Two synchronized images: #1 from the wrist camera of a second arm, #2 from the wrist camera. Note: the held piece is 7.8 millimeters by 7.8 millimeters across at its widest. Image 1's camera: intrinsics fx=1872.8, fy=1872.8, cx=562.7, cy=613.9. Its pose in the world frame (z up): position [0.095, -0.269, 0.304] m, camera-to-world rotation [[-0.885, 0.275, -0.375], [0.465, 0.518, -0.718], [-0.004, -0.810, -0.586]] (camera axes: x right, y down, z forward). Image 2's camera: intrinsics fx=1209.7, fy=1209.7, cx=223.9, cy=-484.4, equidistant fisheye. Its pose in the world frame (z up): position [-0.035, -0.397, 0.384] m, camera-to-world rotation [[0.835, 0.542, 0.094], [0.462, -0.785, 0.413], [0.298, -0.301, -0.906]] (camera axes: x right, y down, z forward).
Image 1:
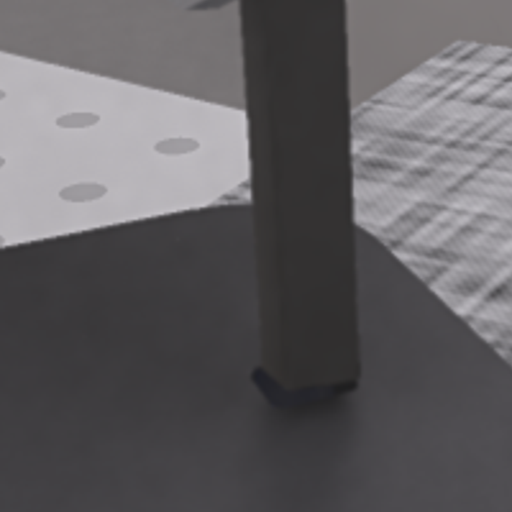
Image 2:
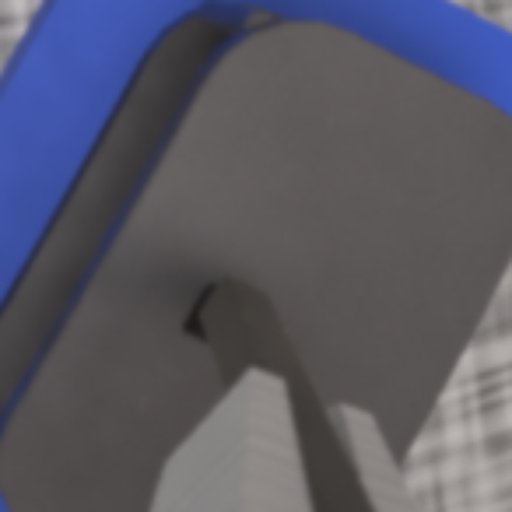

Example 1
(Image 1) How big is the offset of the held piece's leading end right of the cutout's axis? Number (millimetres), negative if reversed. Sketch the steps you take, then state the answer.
Tip at (311, 374), cutout at (303, 379)
Gap along the axis ≈ 1.9 mm
Pushed straight in, it lands at (312, 392)
Its miss has a component of 8.4 px right
Scale that way ≈ 10.21 px/mm
Offset = 8.4 / 10.21 = 0.8 mm
Answer: +0.8
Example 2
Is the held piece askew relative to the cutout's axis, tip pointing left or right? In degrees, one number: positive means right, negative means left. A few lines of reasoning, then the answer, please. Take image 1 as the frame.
Tip at (311, 374)
30 mm back along its center line: (295, 57)
If it were straight, that would be at (283, 73)
The difference has a component of 13.7 px right
At about 11.28 px/mm, that's 13.7 / 11.28 = 1.2 mm
Its tail end leans asin(1.2 / 30) = 2° that way, so its tip points left
Answer: -2
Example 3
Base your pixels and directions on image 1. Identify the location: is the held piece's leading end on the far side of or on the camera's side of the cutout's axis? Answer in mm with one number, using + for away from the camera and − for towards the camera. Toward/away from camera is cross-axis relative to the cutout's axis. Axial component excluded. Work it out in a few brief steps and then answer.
Image 1: tip at (311, 374), cutout at (303, 379)
Image 2: tip at (234, 304), cutout at (220, 317)
Let g be the gap along the axis, d the offset away from image 1's camera, and s the offset to the right in image 1
s ≈ 0.8 mm
In image 1 it looks 0.4 mm out along the axis: 0.88 g + 0.48 d = 0.4
In image 2 it looks 2.8 mm across the axis (right is positive): -1.0 d - 0.05 s = 2.8
Solving: g = 2.0 mm, d = -2.8 mm
Answer: -2.8
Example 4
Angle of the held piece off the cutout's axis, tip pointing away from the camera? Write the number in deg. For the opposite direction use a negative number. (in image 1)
-10
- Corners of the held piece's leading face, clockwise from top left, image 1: (259, 369), (334, 358), (363, 380), (286, 392)
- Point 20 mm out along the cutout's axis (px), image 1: (284, 189)
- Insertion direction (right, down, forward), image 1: [0.00, 0.81, 0.59]
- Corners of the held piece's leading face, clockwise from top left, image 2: (224, 273), (270, 294), (243, 335), (197, 315)
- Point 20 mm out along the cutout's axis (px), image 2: (265, 362)
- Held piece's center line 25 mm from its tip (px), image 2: (264, 379)
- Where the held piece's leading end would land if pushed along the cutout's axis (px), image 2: (230, 301)
